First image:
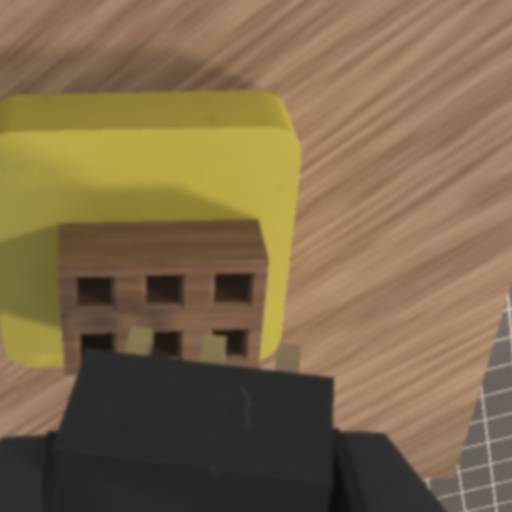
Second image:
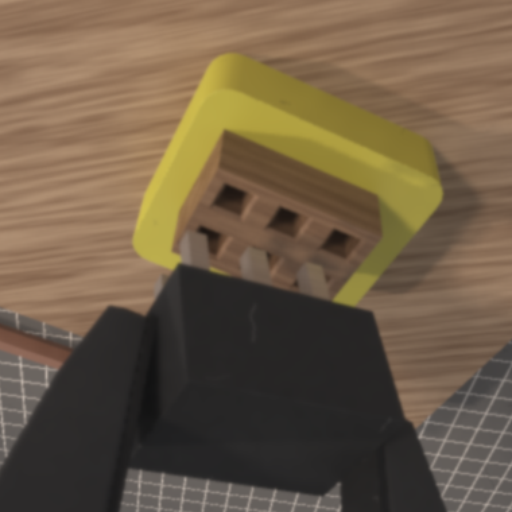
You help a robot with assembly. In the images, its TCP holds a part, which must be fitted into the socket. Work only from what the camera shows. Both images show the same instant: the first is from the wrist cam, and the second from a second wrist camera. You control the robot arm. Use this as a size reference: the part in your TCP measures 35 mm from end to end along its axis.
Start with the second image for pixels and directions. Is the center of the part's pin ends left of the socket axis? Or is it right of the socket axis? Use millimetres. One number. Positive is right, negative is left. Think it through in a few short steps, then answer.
Leading end at [238, 276], socket at [274, 244]
Gap along the axis ≈ 14.0 mm
Pushed straight in, it lands at [242, 228]
Its miss has a component of 32.8 px left
Scale that way ≈ 4.94 px/mm
Offset = 32.8 / 4.94 = 6.6 mm
=> -6.6
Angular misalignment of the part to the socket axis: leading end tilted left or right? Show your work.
Leading end at [238, 276]
30 mm back along its center line: [259, 416]
If it were straight, that would be at [225, 406]
The difference has a component of 34.3 px right
At about 6.31 px/mm, that's 34.3 / 6.31 = 5.4 mm
Its tail end leans asin(5.4 / 30) = 10° that way, so its leading end points left
=> Left
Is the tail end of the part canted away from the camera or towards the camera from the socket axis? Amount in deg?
5° away
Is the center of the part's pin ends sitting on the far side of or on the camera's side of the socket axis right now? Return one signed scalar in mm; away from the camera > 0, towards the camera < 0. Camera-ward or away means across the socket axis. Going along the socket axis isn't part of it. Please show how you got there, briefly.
The second image: leading end at [238, 276], socket at [274, 244]
The first image: leading end at [212, 372], socket at [162, 320]
Let g be the gap along the axis, d the offset away from the second image's camera, and s the offset to the right in the second image
s ≈ -6.6 mm
In the second image it looks 6.2 mm out along the axis: 0.66 g + 0.75 d + 0.02 s = 6.2
In the first image it looks 9.5 mm out along the axis: 0.59 g - 0.77 d + 0.25 s = 9.5
Solving: g = 13.9 mm, d = -3.8 mm
=> -3.8
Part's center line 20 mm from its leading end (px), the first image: [198, 454]
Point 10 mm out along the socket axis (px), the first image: [165, 354]
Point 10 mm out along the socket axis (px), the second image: [272, 278]
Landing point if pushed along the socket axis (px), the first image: [204, 323]
